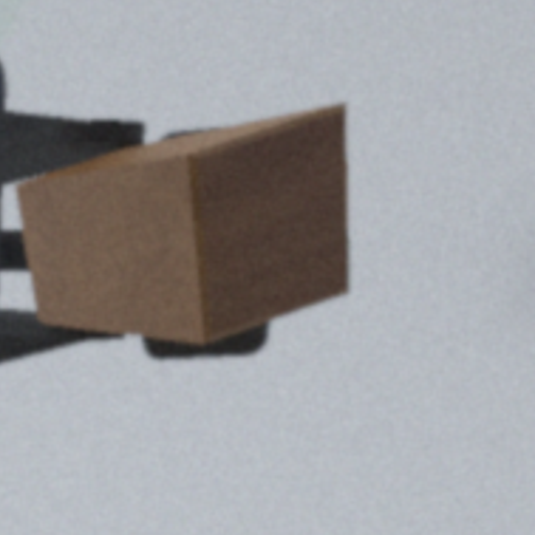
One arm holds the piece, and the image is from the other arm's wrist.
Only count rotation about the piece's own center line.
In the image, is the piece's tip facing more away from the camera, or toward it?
toward
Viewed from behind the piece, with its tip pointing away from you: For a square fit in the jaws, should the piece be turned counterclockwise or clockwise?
counterclockwise
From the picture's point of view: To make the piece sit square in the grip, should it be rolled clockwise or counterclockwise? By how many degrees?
15.6° clockwise
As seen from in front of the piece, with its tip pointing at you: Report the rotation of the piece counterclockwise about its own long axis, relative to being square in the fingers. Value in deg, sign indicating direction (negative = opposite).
+15.6
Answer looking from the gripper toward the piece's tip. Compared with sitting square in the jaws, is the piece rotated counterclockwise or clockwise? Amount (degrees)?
15.6° clockwise
